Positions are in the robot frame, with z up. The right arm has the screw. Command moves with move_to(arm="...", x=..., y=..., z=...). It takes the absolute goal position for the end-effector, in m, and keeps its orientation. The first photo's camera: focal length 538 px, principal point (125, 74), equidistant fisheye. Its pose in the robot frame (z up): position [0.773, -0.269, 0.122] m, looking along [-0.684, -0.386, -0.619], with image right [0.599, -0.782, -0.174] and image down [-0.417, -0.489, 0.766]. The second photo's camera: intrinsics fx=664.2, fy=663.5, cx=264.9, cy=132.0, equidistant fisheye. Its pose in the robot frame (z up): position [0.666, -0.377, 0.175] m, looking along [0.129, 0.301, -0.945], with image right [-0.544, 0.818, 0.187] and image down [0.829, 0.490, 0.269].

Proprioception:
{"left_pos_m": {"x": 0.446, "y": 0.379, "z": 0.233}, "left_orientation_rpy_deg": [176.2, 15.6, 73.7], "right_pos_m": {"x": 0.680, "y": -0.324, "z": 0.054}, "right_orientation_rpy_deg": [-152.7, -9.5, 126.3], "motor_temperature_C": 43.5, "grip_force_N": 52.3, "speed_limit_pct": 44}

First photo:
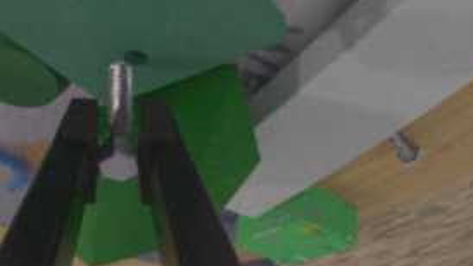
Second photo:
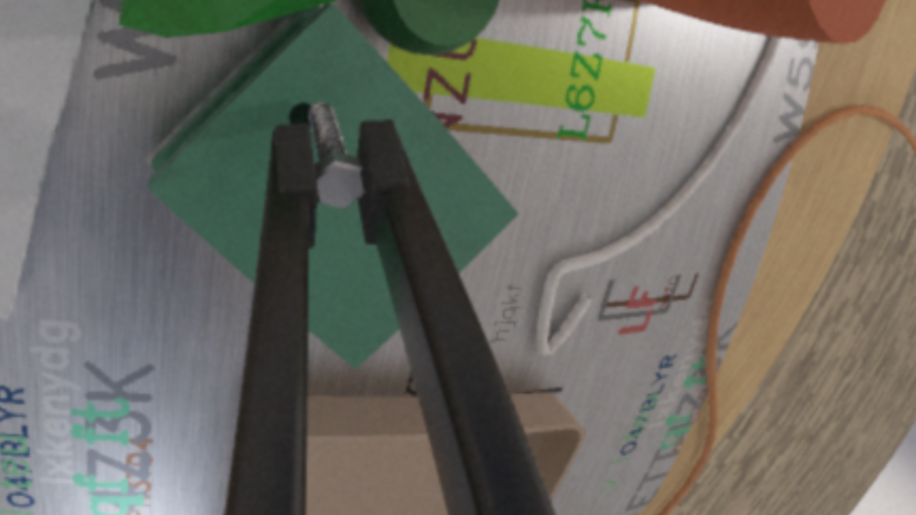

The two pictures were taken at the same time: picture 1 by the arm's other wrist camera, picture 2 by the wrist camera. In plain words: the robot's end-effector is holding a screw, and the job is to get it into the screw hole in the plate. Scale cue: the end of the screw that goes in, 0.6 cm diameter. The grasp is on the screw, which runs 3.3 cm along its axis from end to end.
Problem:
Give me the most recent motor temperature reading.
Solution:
43.5 C
